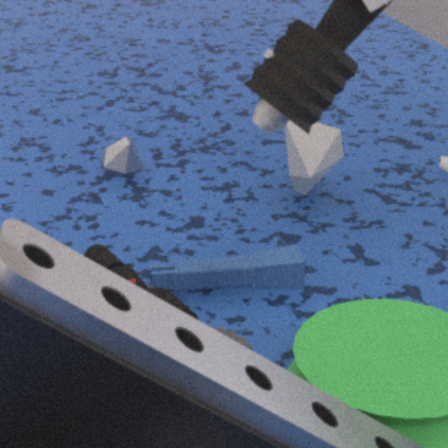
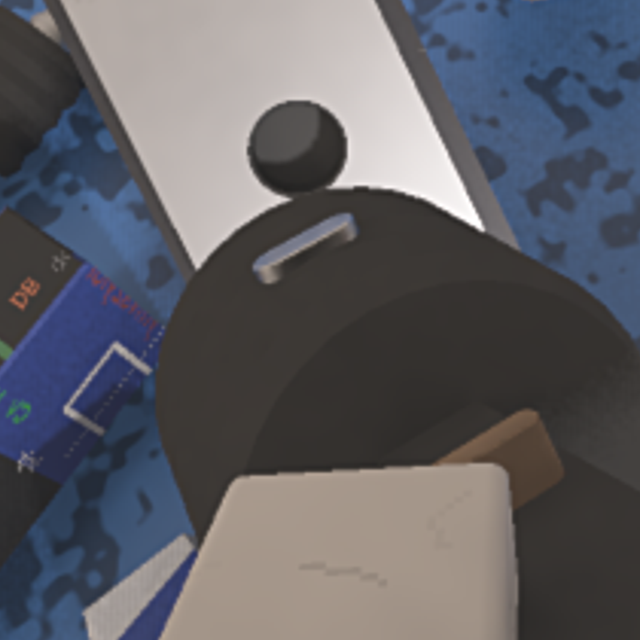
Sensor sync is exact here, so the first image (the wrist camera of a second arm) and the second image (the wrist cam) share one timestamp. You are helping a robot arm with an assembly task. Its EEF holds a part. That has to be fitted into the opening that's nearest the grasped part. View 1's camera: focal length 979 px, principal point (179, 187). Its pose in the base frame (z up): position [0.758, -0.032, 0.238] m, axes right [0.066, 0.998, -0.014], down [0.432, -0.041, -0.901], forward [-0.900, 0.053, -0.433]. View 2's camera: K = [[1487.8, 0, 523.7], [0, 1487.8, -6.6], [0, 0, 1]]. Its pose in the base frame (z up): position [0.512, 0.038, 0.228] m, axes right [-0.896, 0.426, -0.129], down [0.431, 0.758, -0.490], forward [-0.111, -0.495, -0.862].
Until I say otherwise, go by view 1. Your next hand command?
Tilt the part's rear end 12° to the near side, pivoting on its tip. Move the part 3 mm left and 2 mm to the near side. Then push it straight in.
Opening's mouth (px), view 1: (116, 298)
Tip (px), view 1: (261, 128)
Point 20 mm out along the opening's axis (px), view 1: (156, 246)
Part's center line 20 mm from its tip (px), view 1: (308, 67)
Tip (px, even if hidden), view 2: (325, 348)
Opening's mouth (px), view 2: (297, 149)
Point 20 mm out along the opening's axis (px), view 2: (297, 183)
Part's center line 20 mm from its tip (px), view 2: (415, 451)
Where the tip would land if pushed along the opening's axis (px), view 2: (316, 173)
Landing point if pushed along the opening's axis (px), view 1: (125, 302)
